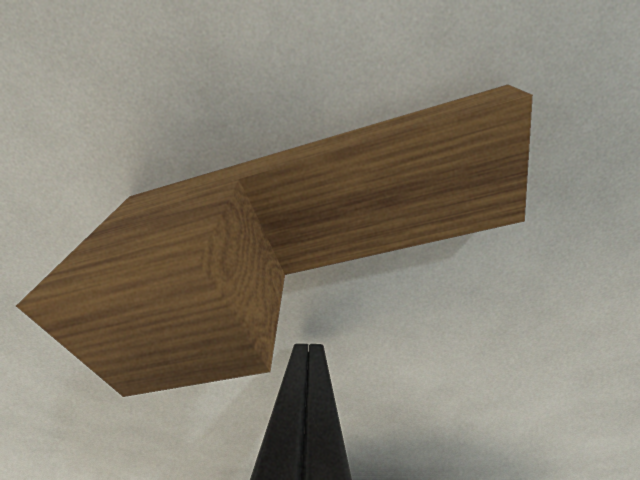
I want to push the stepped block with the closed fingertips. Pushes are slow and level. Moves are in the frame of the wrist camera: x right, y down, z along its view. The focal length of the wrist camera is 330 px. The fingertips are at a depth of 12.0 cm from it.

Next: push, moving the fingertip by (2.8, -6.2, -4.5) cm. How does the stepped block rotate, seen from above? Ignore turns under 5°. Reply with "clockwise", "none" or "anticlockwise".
anticlockwise
